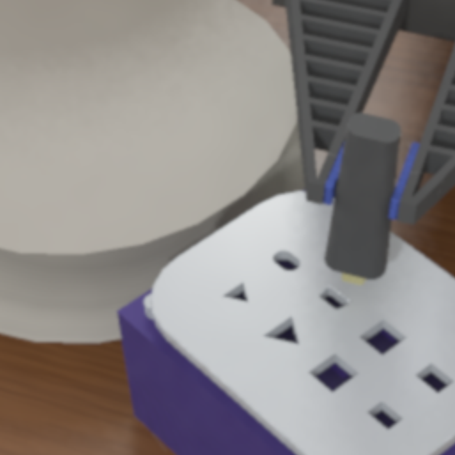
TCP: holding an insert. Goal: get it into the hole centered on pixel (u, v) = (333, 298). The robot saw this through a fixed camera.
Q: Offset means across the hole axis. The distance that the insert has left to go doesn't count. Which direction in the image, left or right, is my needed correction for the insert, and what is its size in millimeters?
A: Left, 4.9 mm
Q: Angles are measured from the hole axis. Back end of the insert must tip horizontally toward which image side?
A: Left
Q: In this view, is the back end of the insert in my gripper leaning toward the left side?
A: No
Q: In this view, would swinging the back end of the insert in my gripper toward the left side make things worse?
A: No
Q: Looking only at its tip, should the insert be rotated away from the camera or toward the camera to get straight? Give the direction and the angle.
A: Toward the camera, 7°
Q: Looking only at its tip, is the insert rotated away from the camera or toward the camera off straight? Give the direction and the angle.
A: Away from the camera, 7°
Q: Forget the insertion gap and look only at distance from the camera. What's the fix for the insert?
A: Move it toward the camera.
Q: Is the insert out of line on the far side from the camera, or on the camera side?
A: On the far side from the camera, 3.3 mm.
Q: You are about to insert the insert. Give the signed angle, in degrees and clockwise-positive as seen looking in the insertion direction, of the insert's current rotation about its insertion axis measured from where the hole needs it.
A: -33°
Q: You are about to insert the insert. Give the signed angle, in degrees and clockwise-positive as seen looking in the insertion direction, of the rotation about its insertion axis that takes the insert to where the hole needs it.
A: +33°
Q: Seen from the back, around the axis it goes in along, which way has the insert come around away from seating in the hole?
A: Counterclockwise
